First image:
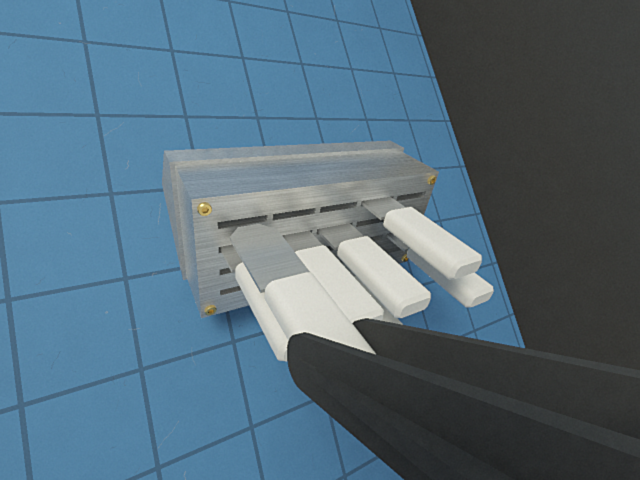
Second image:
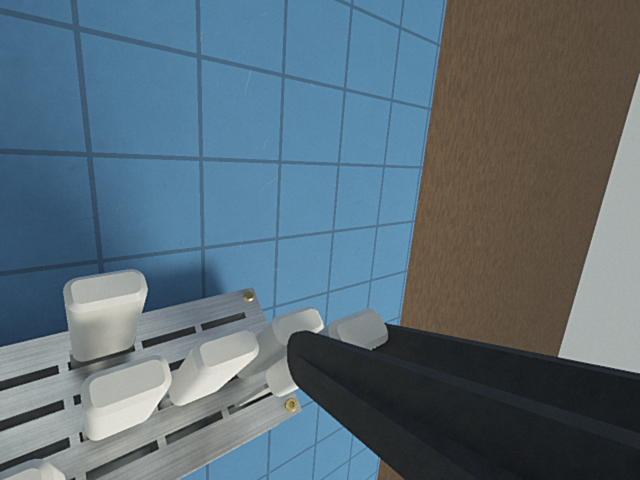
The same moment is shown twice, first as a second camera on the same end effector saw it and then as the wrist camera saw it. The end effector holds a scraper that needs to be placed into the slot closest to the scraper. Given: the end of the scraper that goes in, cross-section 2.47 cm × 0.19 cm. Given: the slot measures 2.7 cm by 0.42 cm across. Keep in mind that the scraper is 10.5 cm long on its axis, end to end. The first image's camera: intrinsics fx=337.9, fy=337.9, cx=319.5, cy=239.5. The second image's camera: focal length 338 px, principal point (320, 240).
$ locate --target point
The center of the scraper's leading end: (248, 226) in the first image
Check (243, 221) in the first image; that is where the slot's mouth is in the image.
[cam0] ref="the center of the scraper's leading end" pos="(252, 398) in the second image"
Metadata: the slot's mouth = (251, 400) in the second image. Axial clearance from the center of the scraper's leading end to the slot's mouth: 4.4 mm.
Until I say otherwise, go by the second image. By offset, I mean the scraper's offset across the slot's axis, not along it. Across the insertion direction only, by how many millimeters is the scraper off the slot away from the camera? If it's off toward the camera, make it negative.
-1.3 mm
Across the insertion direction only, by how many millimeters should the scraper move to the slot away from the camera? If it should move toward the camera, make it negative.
+1.3 mm
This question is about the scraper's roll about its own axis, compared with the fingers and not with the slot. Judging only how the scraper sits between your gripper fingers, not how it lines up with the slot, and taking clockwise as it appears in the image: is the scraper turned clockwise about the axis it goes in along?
No
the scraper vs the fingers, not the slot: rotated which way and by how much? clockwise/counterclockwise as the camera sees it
counterclockwise, 9°
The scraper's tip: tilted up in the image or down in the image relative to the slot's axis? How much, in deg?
0°
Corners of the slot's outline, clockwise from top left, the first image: (217, 222), (267, 214), (267, 221), (217, 229)
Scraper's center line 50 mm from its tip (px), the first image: (289, 286)
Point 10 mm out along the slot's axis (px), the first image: (249, 231)
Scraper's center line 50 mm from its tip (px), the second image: (290, 374)
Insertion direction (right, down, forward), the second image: [-0.47, 0.53, 0.70]
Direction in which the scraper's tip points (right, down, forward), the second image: [-0.47, 0.53, 0.70]
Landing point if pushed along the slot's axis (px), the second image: (249, 400)
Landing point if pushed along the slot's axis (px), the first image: (245, 222)
